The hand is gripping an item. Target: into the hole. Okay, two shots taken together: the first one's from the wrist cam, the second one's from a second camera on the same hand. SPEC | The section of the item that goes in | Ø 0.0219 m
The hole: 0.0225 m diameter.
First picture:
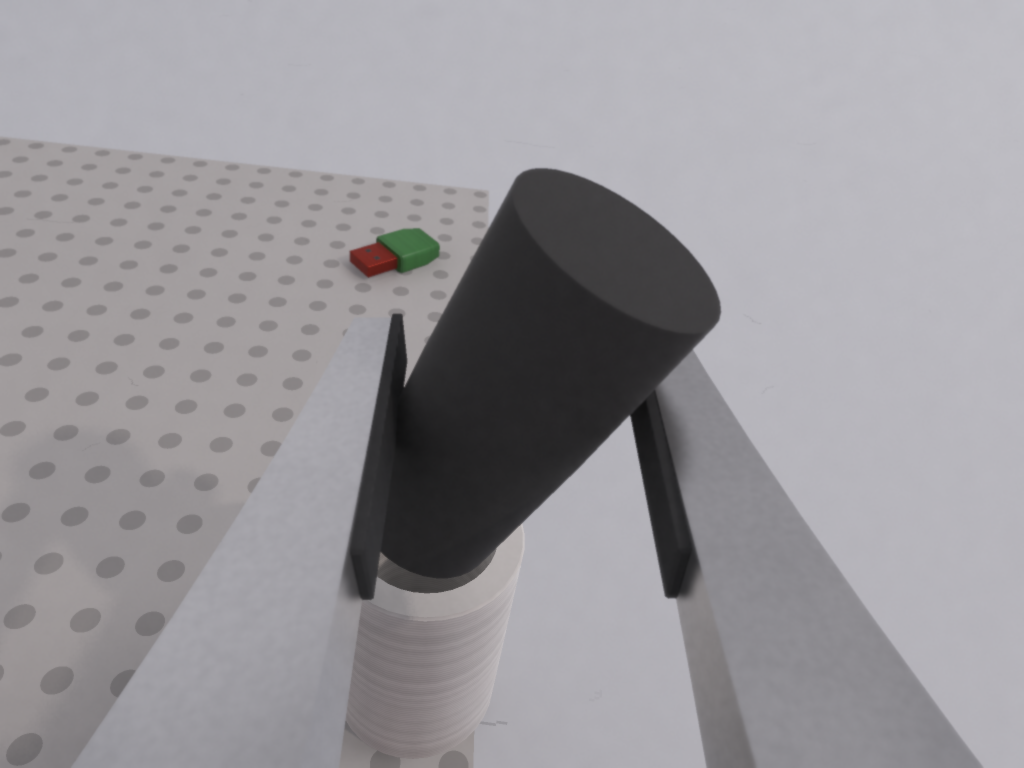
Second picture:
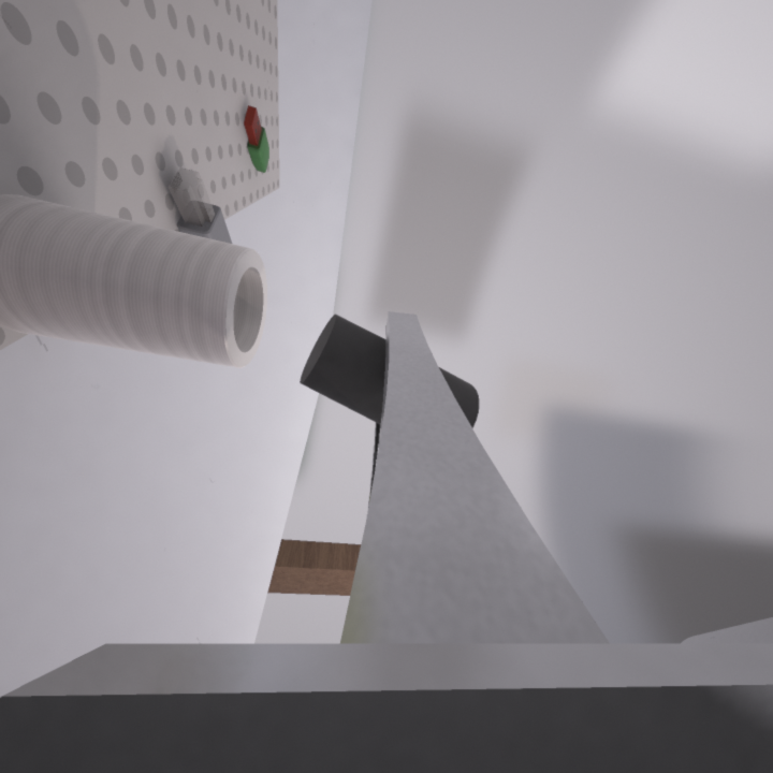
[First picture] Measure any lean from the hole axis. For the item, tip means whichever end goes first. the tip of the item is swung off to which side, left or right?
left
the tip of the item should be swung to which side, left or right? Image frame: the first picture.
right
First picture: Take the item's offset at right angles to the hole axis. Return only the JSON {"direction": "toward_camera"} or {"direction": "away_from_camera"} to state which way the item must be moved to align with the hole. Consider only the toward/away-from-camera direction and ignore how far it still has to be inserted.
{"direction": "away_from_camera"}
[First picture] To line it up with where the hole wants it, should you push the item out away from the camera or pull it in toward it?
Push out
